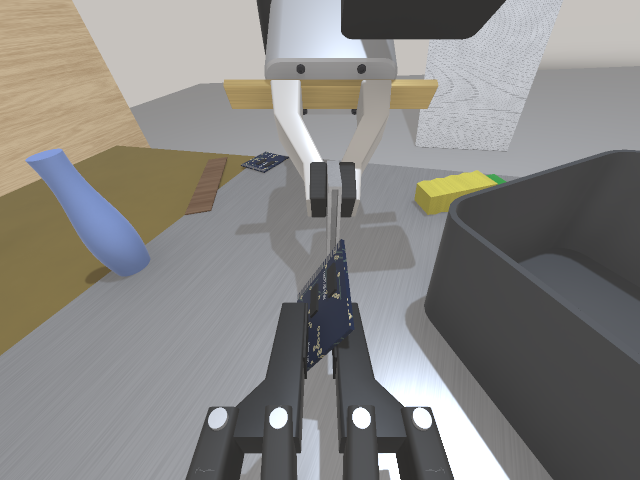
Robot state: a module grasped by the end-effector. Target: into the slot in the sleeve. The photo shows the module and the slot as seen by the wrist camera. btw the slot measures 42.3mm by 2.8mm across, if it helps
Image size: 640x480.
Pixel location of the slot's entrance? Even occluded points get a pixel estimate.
(333, 230)

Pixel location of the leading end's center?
(318, 269)

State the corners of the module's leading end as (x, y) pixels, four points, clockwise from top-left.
(340, 238), (344, 240), (300, 295), (297, 294)

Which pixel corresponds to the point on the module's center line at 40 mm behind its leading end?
(318, 352)

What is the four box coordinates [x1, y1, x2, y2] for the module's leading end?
[297, 238, 344, 295]

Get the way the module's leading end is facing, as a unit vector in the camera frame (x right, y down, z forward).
[0.00, -0.62, 0.78]

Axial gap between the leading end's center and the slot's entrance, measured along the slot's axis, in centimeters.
1.13 cm

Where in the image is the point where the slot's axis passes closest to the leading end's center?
(334, 246)

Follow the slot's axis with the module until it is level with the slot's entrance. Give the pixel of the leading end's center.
(318, 253)

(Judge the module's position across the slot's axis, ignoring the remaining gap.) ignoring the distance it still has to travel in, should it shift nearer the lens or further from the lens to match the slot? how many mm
nearer the lens, 13.8 mm

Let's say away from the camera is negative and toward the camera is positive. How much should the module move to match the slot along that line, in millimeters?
+13.8 mm

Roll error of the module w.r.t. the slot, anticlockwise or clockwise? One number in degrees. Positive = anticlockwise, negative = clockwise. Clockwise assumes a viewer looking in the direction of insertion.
-29

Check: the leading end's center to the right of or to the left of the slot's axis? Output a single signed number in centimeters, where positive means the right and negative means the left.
-0.73

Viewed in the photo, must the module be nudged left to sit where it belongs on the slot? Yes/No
No

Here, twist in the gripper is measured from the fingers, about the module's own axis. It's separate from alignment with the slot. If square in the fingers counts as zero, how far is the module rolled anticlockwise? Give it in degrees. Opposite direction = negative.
-29

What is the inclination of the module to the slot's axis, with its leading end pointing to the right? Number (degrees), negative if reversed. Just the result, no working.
0
